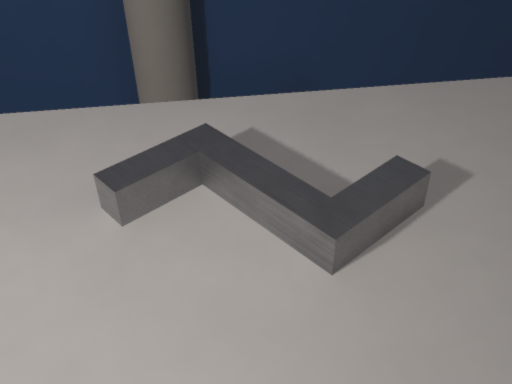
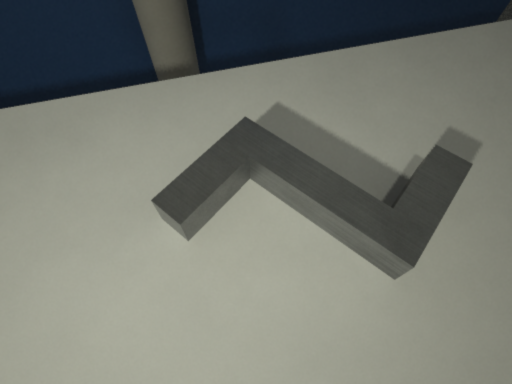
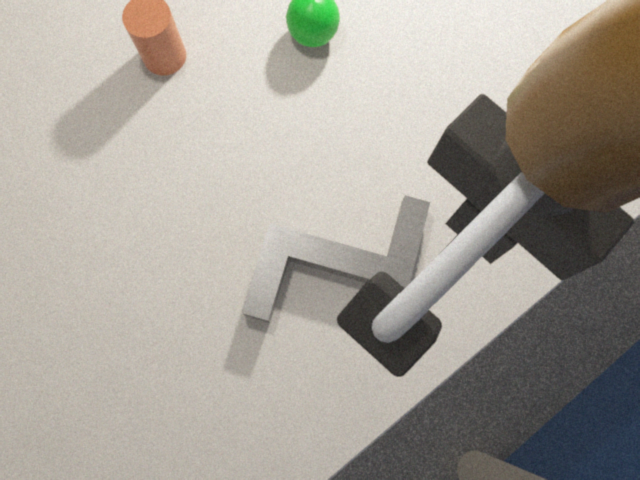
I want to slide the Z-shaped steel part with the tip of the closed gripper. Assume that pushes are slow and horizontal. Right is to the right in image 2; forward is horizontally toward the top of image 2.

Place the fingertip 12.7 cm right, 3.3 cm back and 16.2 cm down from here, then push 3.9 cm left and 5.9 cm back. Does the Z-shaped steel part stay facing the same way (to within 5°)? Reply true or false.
false
